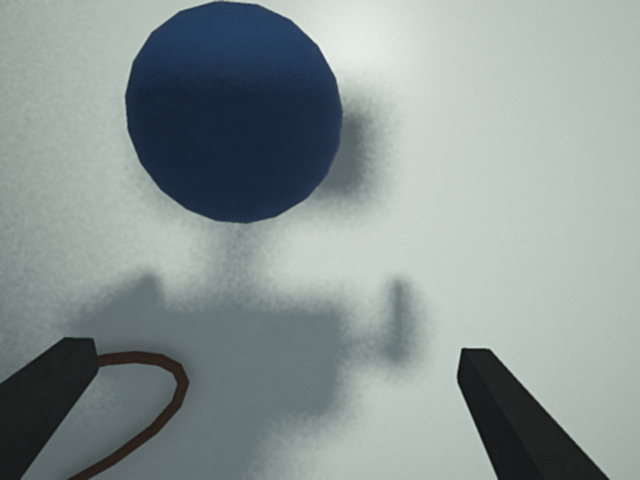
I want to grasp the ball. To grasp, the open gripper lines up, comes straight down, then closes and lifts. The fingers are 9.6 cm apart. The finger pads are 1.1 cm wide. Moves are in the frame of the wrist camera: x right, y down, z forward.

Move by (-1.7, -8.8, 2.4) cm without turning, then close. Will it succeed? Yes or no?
Yes

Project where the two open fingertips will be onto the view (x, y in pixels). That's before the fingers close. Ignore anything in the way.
(83, 60) and (380, 68)

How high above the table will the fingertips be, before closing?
3.8 cm

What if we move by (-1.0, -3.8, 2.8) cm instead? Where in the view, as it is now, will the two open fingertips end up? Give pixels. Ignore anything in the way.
(112, 216) and (399, 224)

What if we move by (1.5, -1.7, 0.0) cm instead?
(154, 287) and (516, 297)

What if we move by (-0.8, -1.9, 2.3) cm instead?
(111, 274) and (408, 282)

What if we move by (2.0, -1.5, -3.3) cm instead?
(106, 321) and (633, 335)

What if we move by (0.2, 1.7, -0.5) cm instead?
(95, 426) and (475, 435)

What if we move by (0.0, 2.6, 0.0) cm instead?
(96, 450) and (458, 459)

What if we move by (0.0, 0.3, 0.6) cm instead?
(109, 357) and (450, 366)
